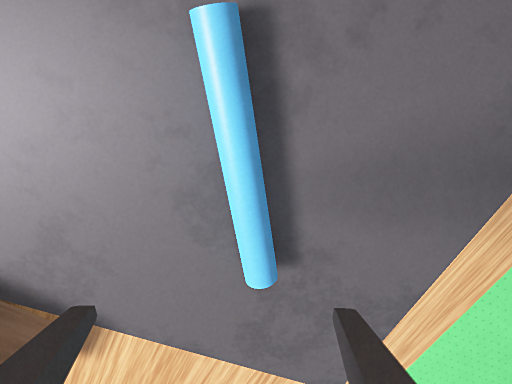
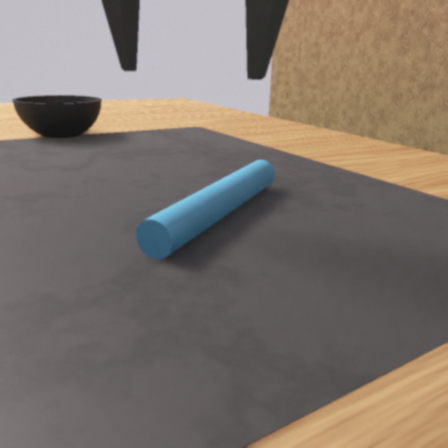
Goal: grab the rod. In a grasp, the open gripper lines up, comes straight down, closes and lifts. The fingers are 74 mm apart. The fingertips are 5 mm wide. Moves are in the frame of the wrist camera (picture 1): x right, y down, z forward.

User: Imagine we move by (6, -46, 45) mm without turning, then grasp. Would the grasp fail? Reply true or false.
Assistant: true

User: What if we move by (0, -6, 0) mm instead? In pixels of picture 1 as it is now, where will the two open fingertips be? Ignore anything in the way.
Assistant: (96, 289) and (333, 292)

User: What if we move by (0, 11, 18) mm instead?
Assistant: (122, 320) and (320, 322)

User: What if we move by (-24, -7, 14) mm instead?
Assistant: (50, 275) and (257, 278)

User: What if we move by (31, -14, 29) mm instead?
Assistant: (209, 248) and (389, 251)

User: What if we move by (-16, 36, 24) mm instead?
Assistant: (88, 377) and (277, 378)

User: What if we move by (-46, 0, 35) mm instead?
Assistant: (32, 277) and (205, 279)

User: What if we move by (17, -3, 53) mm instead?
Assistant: (188, 261) and (338, 263)
